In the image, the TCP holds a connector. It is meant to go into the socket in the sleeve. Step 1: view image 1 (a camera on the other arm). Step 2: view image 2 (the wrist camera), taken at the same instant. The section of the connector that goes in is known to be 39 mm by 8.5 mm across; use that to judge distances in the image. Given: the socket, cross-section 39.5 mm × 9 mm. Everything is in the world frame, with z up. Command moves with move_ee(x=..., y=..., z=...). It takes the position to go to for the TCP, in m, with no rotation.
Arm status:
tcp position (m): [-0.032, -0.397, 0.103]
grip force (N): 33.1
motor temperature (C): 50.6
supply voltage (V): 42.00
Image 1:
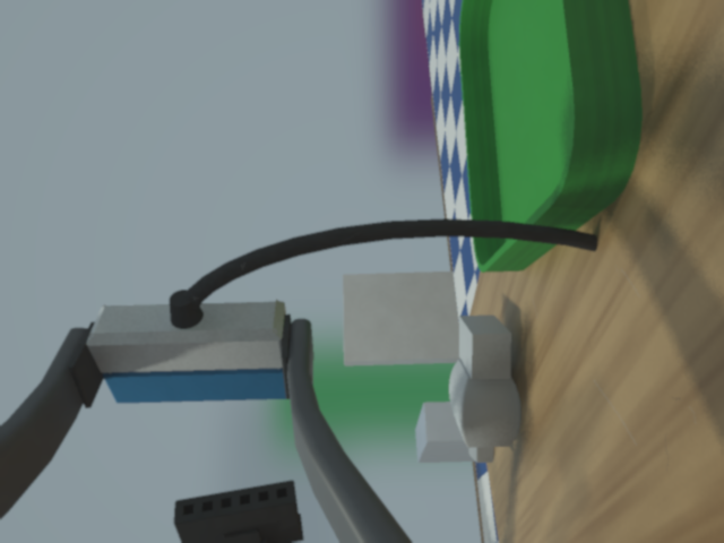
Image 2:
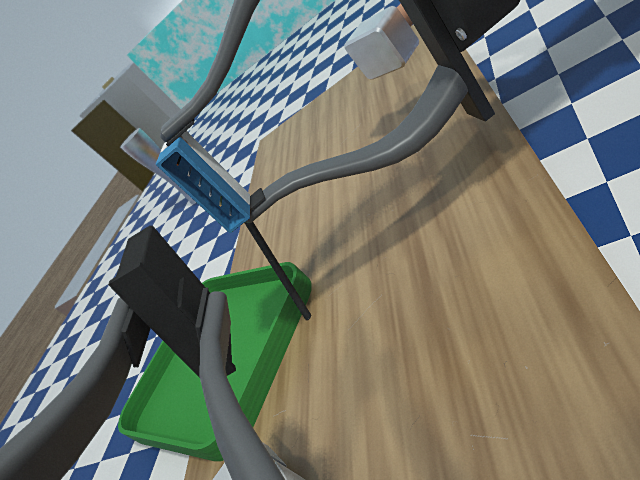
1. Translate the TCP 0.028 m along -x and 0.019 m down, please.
move_ee(x=-0.060, y=-0.397, z=0.084)
